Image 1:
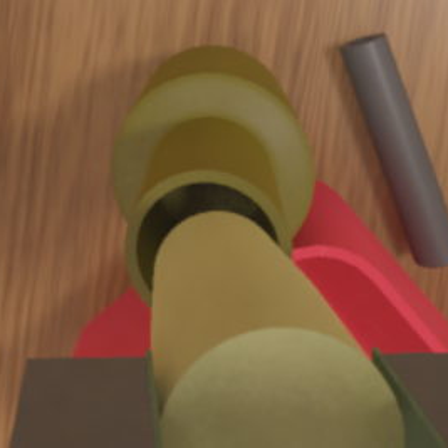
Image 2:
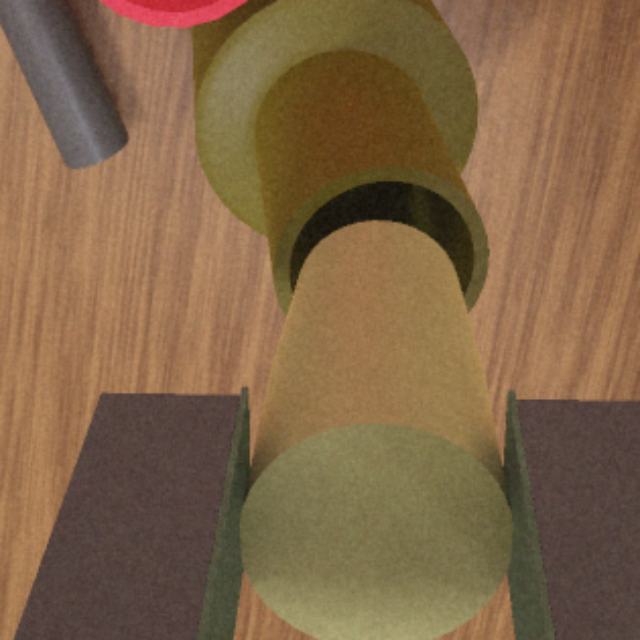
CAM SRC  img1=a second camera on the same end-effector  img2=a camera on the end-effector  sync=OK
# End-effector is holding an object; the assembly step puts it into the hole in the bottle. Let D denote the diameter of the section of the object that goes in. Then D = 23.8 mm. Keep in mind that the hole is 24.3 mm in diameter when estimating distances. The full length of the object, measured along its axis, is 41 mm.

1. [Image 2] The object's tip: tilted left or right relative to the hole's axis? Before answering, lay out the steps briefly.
Tip at [378, 293]
30 mm back along its center line: [376, 458]
If it were straight, that would be at [424, 454]
The difference has a component of 46.5 px left
At about 10.04 px/mm, that's 46.5 / 10.04 = 4.6 mm
Its tail end leans asin(4.6 / 30) = 9° that way, so its tip points right
Answer: right

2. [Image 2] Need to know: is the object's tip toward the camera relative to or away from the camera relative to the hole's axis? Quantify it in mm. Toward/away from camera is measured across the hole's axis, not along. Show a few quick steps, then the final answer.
Image 2: tip at [378, 293], hole at [382, 266]
Image 1: tip at [217, 273], hole at [207, 252]
Let g be the gap along the axis, d the offset away from image 2's camera, and s the offset to the right in image 2
s ≈ -1.5 mm
In image 2 it looks 2.9 mm out along the axis: 0.53 g + 0.85 d + 0.01 s = 2.9
In image 1 it looks 3.0 mm out along the axis: 0.38 g - 0.88 d + 0.29 s = 3.0
Solving: g = 6.9 mm, d = -0.9 mm
Answer: toward, 0.9 mm
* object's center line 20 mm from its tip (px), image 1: [241, 340]
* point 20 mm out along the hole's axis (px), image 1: [204, 310]
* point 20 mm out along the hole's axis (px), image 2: [410, 357]
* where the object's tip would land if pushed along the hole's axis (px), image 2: [370, 264]
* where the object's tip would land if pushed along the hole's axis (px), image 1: [217, 255]

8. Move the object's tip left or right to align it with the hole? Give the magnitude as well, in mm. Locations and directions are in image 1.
left, 1.7 mm

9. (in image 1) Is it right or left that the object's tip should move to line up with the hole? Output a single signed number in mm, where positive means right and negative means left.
-1.7
